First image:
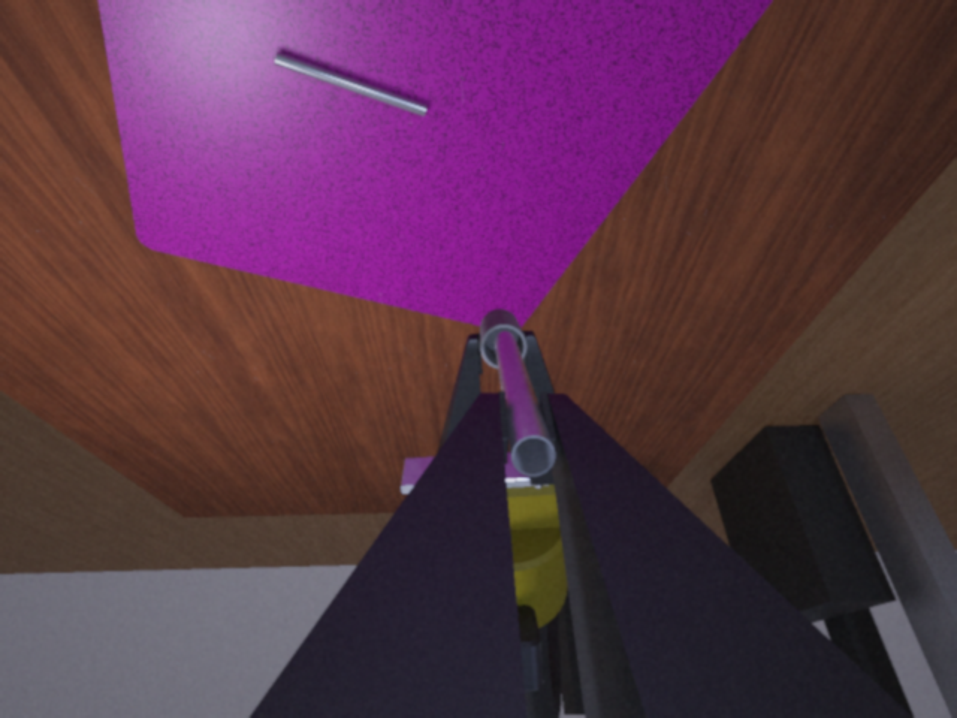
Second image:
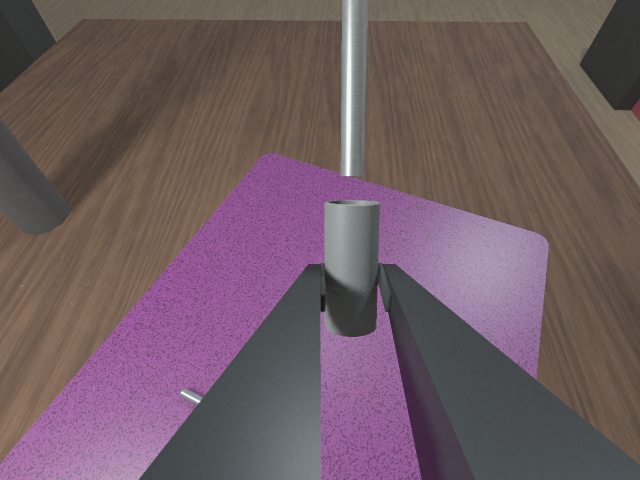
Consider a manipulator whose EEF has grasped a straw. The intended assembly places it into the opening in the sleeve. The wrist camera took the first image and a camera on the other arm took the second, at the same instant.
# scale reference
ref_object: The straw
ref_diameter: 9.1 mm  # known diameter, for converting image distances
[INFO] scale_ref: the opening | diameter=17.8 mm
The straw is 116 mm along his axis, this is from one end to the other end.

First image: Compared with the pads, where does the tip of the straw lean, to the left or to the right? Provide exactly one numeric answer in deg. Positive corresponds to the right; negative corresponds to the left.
0

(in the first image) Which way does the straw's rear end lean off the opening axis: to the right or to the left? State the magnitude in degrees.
0°

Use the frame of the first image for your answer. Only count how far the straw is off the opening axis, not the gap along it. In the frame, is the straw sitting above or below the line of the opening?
Above

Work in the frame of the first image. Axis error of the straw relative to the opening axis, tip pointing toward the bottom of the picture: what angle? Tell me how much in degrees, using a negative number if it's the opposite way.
0

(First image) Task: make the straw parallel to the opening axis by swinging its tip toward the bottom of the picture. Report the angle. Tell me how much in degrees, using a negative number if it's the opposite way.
0
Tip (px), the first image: x=505, y=341
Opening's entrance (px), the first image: x=503, y=347
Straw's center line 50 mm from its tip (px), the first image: x=512, y=372
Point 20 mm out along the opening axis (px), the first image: x=506, y=357
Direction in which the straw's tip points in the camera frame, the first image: [0.00, -0.23, 0.97]
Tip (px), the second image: x=352, y=176
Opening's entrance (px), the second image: x=352, y=202
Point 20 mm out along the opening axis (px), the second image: x=353, y=146
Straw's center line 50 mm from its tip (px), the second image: x=354, y=31
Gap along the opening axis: 9.6 mm
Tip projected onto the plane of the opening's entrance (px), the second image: x=352, y=201
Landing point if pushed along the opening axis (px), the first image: x=504, y=337
